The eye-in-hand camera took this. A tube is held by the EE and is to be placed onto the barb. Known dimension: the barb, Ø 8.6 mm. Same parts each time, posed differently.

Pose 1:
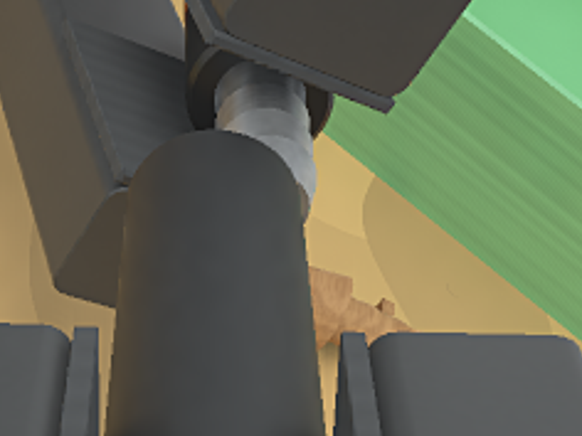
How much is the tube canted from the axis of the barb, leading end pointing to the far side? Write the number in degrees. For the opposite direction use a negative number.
2
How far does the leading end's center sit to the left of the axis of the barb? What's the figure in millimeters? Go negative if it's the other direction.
5
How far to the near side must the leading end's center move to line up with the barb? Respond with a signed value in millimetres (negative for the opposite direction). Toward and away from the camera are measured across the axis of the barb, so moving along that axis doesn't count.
-1
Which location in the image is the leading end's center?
(213, 206)
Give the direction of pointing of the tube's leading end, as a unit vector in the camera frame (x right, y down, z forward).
[0.03, -0.49, 0.87]

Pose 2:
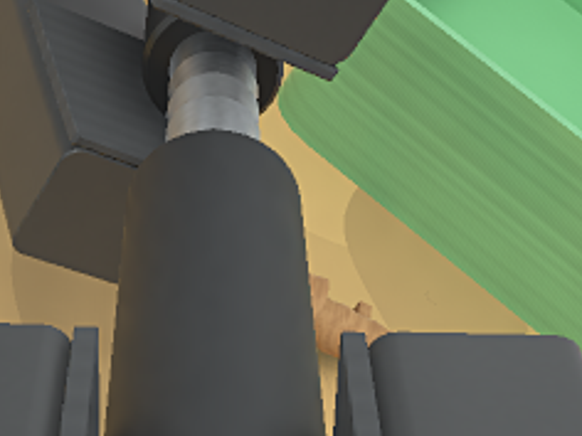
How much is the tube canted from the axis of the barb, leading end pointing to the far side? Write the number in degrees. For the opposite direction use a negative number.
0
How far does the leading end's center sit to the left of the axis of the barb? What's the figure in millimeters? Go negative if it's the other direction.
0
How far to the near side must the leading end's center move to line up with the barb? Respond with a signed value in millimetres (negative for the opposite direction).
0
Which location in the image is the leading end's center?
(213, 206)
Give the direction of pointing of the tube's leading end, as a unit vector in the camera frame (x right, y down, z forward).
[0.03, -0.49, 0.87]

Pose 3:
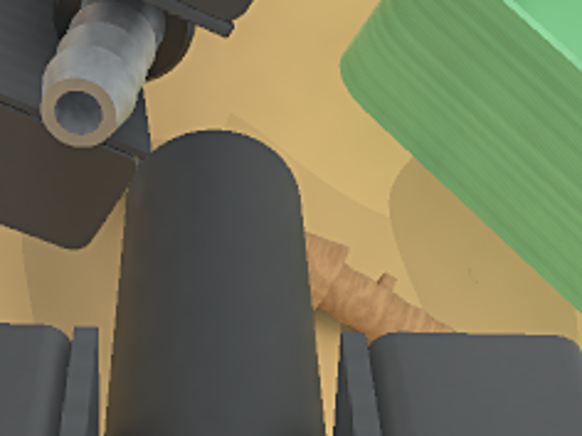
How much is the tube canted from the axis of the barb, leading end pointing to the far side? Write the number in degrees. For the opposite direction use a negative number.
4
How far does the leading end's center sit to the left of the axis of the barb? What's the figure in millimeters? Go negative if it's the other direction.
-14
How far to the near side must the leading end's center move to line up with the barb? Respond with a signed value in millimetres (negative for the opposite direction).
0
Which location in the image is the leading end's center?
(213, 206)
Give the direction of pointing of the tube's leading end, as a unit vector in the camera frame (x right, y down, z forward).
[0.03, -0.49, 0.87]

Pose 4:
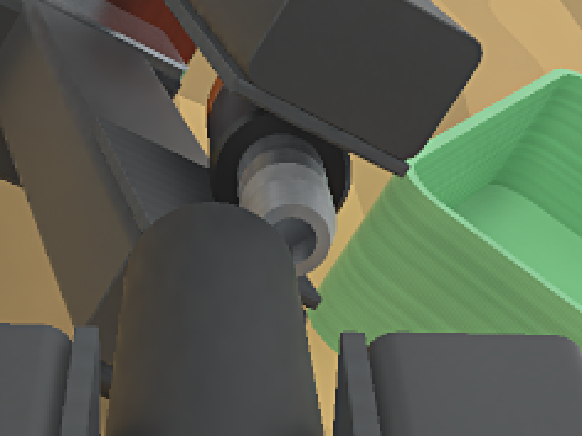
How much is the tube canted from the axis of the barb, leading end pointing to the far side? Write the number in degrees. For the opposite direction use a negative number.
0
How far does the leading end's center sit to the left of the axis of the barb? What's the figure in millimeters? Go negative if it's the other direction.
7
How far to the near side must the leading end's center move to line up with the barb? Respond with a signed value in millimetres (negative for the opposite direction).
2
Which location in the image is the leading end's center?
(210, 282)
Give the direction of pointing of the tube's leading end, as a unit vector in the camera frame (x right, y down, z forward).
[0.03, -0.31, 0.95]
